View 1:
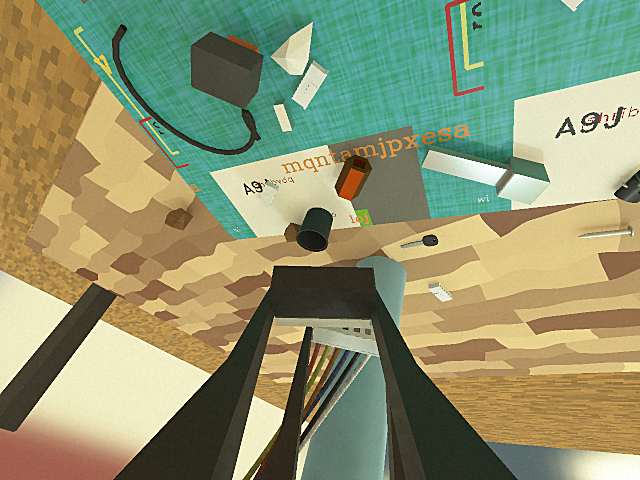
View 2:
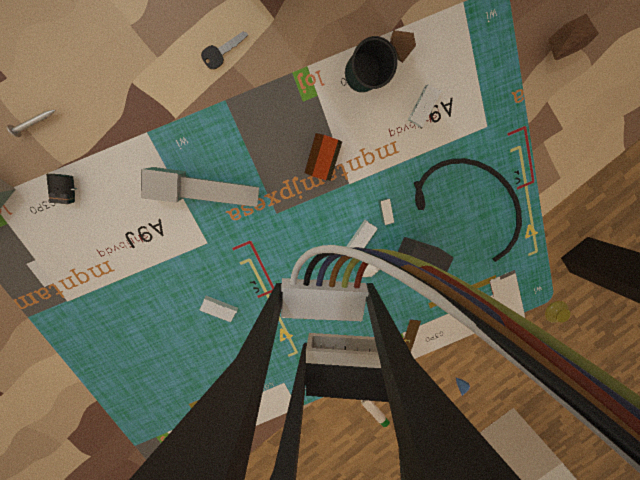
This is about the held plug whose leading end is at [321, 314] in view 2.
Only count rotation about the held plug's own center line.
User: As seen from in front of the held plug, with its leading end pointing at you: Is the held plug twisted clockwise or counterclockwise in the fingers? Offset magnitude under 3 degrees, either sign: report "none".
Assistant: clockwise
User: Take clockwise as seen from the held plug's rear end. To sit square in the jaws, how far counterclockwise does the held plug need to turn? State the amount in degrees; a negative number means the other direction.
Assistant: -5.5
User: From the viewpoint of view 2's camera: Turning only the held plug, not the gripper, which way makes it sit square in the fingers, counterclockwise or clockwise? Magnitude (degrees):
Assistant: 5.5 degrees clockwise
